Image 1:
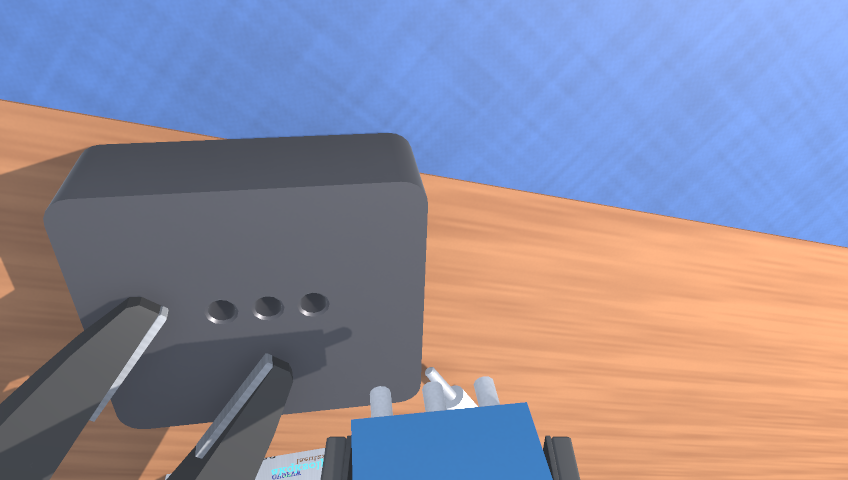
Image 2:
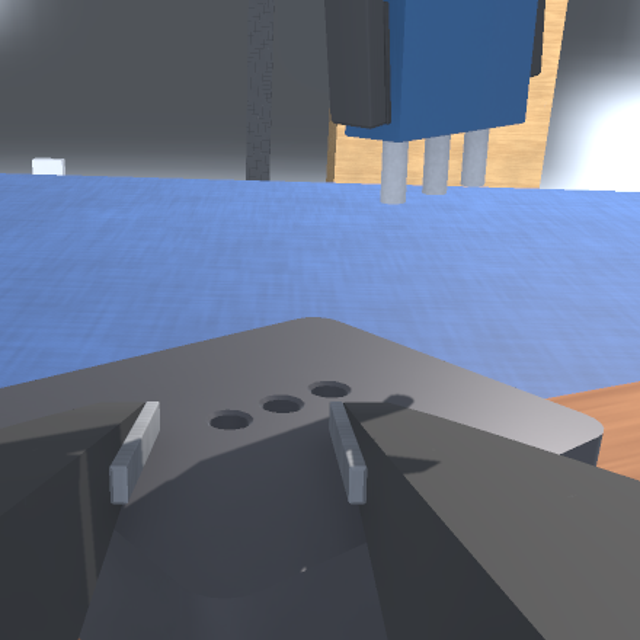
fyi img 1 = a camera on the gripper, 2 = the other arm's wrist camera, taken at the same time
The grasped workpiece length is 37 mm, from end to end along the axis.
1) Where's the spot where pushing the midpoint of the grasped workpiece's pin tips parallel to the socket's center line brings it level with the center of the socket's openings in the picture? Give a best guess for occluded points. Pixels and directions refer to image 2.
x=417, y=358
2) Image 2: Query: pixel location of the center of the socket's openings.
x=281, y=403
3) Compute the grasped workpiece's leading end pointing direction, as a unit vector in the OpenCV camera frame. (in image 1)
[-0.12, -0.55, 0.82]
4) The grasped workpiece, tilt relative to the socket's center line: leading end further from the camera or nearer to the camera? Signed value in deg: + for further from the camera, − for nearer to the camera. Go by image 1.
1
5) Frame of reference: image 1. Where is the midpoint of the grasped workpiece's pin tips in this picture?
x=432, y=388
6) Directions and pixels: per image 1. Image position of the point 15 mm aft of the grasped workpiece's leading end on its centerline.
x=441, y=442
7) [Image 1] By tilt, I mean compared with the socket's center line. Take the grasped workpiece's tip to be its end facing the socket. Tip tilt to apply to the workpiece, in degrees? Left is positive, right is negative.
+2°
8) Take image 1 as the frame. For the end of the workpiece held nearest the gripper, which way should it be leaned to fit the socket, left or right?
right
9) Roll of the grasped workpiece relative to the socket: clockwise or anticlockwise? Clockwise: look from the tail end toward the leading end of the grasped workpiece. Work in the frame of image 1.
Anticlockwise
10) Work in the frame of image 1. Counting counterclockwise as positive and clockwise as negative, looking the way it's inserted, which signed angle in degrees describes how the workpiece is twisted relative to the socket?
2°
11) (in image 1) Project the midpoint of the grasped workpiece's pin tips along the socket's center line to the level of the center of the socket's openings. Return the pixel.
x=411, y=292
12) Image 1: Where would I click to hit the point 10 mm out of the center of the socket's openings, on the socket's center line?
x=266, y=334
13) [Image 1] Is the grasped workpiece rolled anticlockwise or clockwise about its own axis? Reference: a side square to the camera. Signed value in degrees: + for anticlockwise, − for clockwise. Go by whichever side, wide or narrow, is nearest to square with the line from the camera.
-7
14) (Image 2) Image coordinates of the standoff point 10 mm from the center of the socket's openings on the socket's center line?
x=283, y=352
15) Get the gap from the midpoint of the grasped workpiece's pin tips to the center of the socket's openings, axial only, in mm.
34.5
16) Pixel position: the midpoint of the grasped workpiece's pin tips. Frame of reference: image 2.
x=434, y=192
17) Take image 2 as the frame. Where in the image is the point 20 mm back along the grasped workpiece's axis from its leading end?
x=441, y=83
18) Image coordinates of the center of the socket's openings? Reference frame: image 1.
x=267, y=308
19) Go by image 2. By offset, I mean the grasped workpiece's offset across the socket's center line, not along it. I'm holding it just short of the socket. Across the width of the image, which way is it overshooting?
To the right.
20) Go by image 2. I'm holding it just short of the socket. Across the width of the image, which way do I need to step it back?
To the left.
